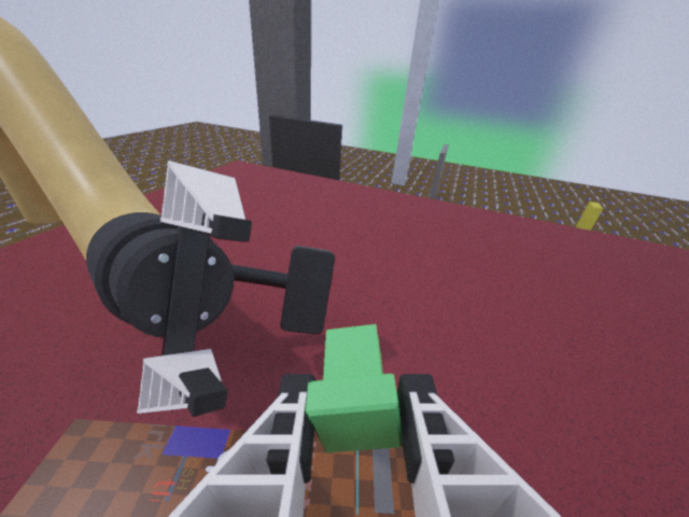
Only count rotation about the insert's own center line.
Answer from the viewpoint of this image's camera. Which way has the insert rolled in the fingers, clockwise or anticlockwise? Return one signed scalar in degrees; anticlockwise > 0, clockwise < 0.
10
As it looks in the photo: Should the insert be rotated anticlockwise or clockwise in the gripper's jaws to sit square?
Clockwise
